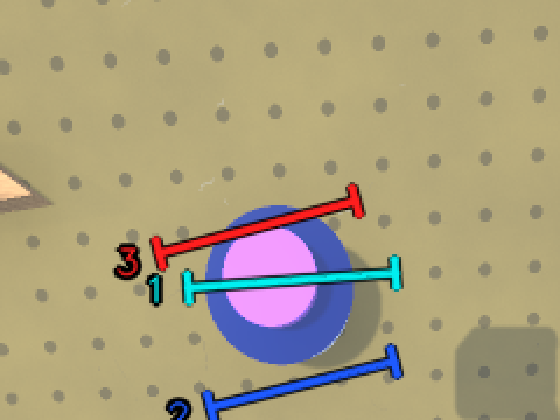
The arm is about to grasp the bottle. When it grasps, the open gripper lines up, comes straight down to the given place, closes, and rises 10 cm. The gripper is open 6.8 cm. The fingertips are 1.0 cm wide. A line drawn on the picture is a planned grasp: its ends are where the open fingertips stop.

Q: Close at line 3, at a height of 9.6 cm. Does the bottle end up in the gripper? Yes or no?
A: No
